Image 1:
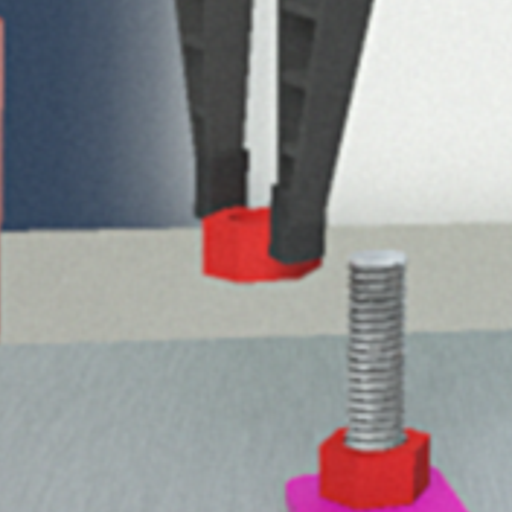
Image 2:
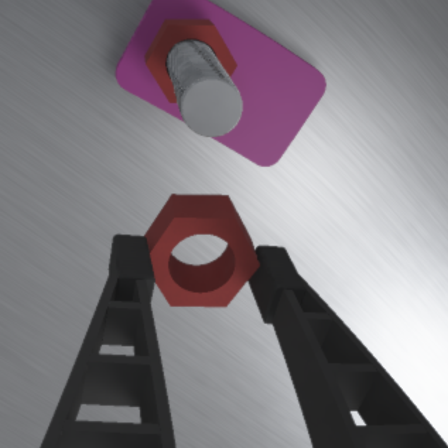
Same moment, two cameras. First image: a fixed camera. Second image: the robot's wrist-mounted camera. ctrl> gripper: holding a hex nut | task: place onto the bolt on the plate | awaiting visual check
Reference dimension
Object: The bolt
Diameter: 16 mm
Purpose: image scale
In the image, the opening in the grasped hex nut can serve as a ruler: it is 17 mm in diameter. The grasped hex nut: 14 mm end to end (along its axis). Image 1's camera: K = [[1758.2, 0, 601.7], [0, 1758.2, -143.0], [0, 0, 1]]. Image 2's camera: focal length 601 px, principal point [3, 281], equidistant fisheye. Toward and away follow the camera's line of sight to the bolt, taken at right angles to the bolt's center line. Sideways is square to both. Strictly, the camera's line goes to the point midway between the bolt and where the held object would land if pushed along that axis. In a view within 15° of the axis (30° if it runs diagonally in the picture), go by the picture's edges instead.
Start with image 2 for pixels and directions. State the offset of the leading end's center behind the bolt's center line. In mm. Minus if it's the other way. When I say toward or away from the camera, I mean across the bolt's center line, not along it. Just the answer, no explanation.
+33.1
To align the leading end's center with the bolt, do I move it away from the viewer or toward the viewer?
Toward
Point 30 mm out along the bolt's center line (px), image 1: [378, 140]
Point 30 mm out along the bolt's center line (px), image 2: [231, 152]
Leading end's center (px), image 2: [197, 237]
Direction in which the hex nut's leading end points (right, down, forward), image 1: [0.00, 1.00, -0.02]
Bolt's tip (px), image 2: [211, 108]
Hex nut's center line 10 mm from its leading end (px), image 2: [200, 257]
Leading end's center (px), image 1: [262, 271]
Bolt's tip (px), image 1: [377, 255]
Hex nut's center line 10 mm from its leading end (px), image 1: [263, 230]
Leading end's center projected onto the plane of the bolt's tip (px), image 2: [197, 235]
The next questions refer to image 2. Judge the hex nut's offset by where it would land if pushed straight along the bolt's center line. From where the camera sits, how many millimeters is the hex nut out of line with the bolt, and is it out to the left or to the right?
12.5 mm, to the left
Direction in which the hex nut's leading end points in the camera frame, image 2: [0.19, -0.55, 0.81]
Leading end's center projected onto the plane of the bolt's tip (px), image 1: [262, 276]
